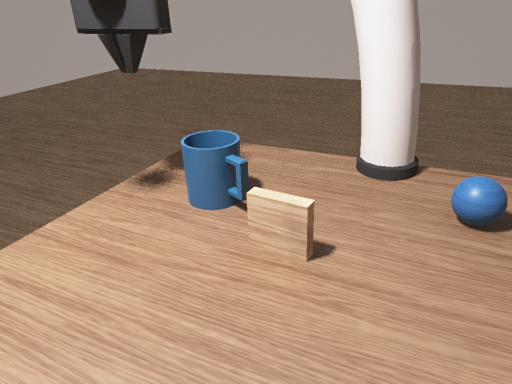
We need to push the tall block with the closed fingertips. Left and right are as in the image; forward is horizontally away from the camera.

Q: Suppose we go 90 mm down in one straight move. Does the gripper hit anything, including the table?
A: No
